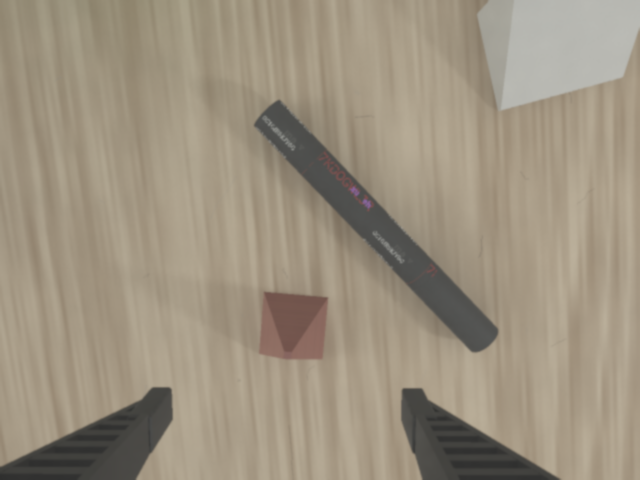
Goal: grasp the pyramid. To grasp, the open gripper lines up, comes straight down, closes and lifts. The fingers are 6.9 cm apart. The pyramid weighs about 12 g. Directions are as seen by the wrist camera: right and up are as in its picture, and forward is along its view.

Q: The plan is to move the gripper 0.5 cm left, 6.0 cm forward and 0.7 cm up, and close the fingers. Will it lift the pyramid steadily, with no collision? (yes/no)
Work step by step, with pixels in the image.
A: Open fingertips: (206, 339) and (366, 340)
Their height above the table: 2.0 cm
Way in: clear.
The fingers overlap it by 2.0 cm from their tips.
Width at the pads: 1.7 cm
Once gripped, the pads press on it about 20° from head-on.
Weight: about 12 g
Center of mass: (292, 333), 0.0 cm horizontally from the middle of where it's gripped
The pads can hold that.
Answer: yes
